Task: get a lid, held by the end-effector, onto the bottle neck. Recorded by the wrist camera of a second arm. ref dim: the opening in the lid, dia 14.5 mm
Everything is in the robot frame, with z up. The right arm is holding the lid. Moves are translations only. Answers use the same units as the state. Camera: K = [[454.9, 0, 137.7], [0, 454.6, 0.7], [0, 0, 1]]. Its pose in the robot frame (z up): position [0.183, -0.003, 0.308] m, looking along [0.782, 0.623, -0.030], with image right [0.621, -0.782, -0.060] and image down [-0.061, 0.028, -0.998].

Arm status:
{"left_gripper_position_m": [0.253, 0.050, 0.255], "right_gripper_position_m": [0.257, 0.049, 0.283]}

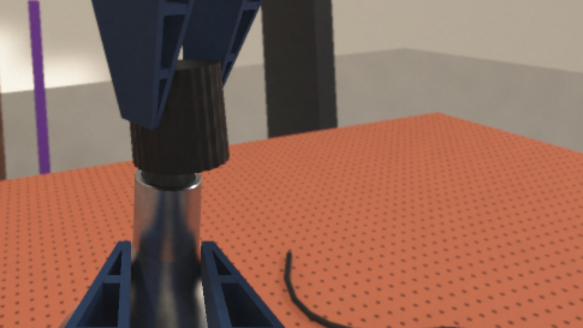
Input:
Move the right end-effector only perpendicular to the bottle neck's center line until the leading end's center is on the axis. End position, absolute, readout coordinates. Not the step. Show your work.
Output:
Now at [0.257, 0.049, 0.283]
Move by [0.000, 0.003, 0.000]
x: 0.257 + 0.000 = 0.257
y: 0.049 + 0.003 = 0.052
z: 0.283 + 0.000 = 0.283
So: [0.257, 0.052, 0.283]
